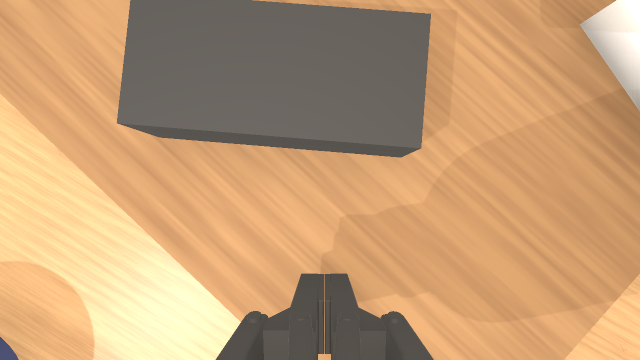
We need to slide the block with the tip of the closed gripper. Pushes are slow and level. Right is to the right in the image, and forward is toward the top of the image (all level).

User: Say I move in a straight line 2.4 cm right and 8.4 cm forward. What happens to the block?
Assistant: It slides, and turns counterclockwise by about 25° (seen from above).
